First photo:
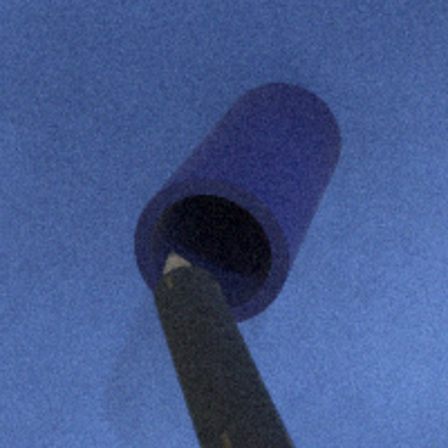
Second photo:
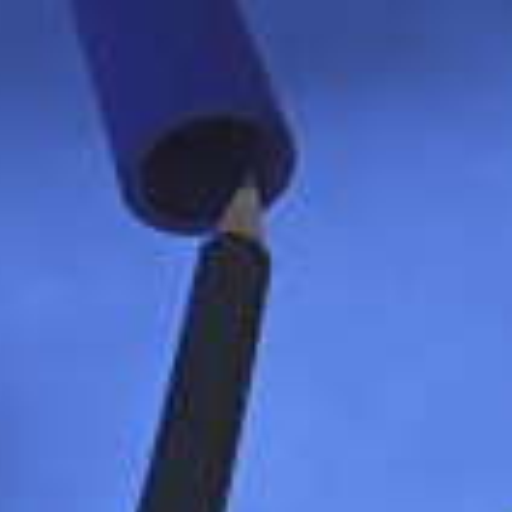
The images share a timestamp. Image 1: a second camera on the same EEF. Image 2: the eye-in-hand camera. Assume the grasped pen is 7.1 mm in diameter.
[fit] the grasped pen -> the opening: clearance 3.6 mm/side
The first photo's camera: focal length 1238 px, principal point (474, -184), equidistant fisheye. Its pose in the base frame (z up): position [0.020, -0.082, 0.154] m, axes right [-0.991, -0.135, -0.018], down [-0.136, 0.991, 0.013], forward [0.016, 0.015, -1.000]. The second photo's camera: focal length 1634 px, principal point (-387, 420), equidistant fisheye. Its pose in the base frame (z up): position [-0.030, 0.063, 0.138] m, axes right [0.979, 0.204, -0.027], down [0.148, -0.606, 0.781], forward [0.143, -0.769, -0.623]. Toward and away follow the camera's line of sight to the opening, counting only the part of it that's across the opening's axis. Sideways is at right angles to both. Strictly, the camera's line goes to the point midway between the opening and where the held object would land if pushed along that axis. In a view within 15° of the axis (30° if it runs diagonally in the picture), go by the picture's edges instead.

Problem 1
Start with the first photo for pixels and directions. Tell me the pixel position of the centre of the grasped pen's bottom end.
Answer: (172, 254)

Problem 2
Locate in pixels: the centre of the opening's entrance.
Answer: (210, 253)

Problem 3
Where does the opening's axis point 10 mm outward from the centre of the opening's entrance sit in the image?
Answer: (189, 285)

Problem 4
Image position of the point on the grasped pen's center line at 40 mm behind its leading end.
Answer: (231, 409)

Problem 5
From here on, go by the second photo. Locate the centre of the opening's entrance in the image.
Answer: (208, 171)

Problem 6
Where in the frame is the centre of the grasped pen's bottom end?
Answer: (251, 175)

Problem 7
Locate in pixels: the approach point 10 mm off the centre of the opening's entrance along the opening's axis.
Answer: (231, 243)

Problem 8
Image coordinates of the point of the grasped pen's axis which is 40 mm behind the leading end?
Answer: (190, 472)

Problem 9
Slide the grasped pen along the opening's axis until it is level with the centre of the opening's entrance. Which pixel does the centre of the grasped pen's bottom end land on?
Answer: (250, 173)

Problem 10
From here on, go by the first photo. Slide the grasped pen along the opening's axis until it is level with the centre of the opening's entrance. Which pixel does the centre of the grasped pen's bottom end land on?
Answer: (172, 253)

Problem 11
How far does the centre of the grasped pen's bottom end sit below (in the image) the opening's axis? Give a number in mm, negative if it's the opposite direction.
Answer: 0.4

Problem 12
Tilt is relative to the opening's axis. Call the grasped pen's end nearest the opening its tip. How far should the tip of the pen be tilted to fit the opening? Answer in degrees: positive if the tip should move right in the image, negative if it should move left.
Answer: +21°

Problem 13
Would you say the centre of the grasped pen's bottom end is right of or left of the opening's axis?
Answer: left

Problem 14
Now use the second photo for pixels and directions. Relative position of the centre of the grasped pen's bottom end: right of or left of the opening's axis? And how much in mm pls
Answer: right, 4.0 mm

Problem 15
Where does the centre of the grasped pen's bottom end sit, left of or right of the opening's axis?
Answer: right
